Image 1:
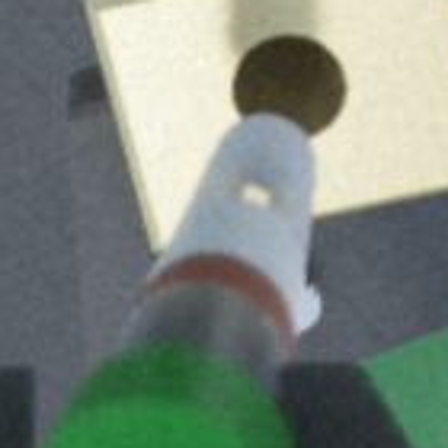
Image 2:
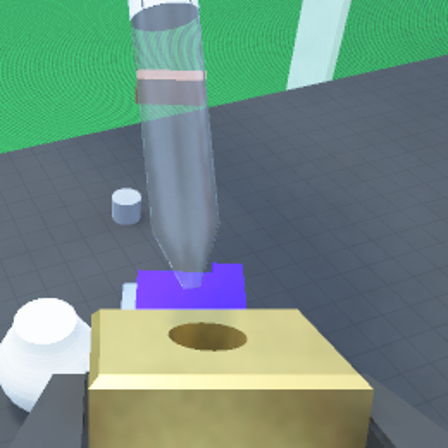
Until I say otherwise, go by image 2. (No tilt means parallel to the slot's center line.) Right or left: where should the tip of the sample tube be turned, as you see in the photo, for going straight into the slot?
left
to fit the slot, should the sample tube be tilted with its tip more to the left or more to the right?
left
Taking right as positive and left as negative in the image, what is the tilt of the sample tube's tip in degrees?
8°
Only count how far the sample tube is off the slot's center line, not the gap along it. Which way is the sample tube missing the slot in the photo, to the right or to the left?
It's missing it to the left.
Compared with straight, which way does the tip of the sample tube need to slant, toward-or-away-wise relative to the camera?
Away from the camera
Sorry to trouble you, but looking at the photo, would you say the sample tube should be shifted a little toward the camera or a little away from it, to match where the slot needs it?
away
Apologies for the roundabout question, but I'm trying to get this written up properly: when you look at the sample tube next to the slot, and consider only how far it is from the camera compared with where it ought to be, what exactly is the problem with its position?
It's too close to the camera
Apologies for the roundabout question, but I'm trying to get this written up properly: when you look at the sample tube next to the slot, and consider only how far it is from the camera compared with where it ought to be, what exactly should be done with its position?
Move it farther from the camera
